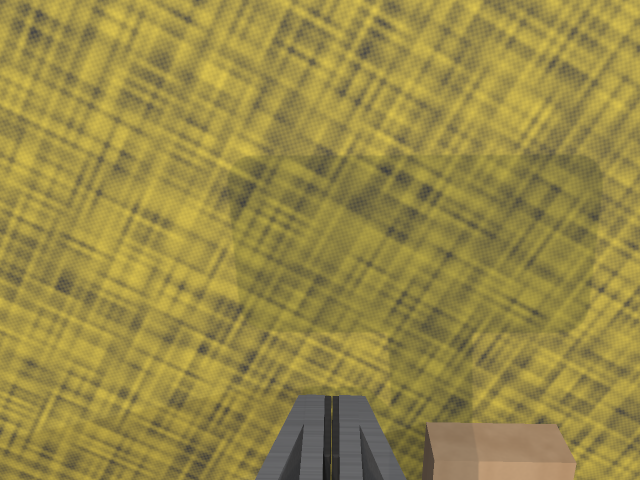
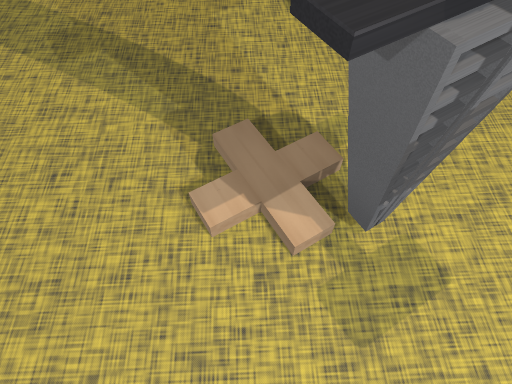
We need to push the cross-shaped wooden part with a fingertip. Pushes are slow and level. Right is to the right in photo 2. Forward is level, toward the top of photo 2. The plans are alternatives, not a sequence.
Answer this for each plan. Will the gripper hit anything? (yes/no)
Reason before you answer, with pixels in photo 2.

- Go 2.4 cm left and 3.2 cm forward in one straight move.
Path of the gripper's tip: (365, 216) to (314, 167)
Height above the table: 0.7 cm to 0.7 cm
After 2.8 cm, a finger hits the cross-shaped wooden part at (324, 167).
Answer: yes

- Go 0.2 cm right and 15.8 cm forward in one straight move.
Path of the gripper's tip: (365, 216) to (333, 39)
Height above the table: 0.7 cm to 0.7 cm
After 3.3 cm, a finger hits the cross-shaped wooden part at (343, 158).
Answer: yes

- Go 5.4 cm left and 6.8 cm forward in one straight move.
Path of the gripper's tip: (365, 216) to (262, 123)
Height above the table: 0.7 cm to 0.7 cm
After 2.8 cm, a finger hits the cross-shaped wooden part at (327, 166).
Answer: yes
